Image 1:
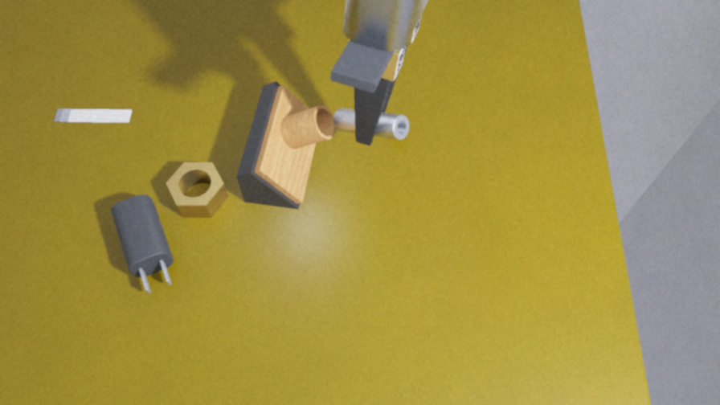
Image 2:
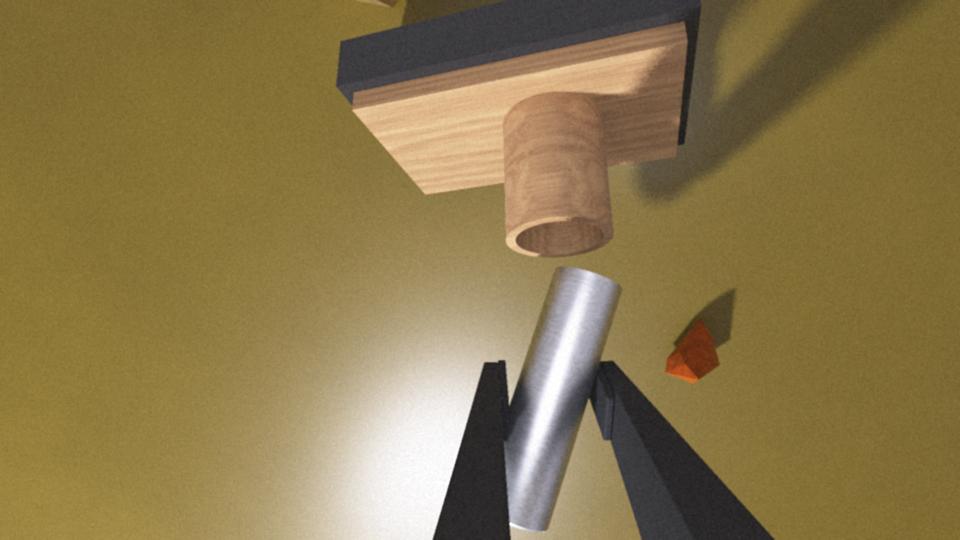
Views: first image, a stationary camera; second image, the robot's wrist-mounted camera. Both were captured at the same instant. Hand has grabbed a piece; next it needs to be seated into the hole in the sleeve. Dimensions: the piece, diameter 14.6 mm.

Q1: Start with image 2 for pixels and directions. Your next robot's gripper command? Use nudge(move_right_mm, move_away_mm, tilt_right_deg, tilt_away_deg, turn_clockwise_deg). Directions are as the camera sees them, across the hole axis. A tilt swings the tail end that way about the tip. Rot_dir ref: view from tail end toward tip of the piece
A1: nudge(-5.4, -6.2, 21, -5, 0)
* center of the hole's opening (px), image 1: (325, 122)
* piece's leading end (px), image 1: (341, 119)
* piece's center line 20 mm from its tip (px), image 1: (364, 122)
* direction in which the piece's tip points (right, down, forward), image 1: [-0.73, -0.18, 0.66]
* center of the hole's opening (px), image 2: (559, 239)
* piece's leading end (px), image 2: (588, 279)
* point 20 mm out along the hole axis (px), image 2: (565, 334)
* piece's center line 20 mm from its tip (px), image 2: (558, 370)
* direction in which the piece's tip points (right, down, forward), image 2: [0.33, -0.93, 0.16]
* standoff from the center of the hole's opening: 7 mm
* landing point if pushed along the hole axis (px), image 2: (585, 247)
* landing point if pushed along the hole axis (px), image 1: (332, 122)

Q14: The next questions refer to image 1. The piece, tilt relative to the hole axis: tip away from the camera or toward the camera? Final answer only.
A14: away

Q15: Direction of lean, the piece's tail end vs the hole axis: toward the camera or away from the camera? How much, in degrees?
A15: 13.9° toward

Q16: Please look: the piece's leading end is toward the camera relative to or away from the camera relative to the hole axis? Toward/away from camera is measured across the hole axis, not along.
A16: away

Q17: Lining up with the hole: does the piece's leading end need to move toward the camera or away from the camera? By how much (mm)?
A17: 8 mm toward

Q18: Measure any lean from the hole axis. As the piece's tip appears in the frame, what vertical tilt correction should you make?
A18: Tip tilted down
